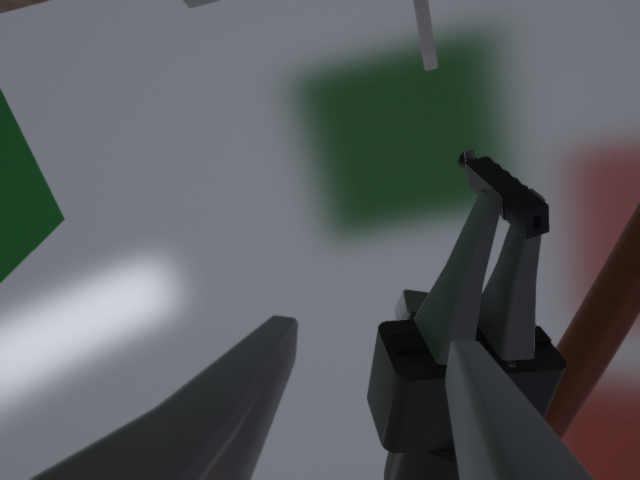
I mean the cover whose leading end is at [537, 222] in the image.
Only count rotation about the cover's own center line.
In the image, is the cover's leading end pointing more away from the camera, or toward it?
Toward
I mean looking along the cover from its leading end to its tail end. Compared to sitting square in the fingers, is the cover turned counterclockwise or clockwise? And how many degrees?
Counterclockwise, 20 degrees
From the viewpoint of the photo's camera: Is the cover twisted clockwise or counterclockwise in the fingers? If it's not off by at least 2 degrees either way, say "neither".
Counterclockwise
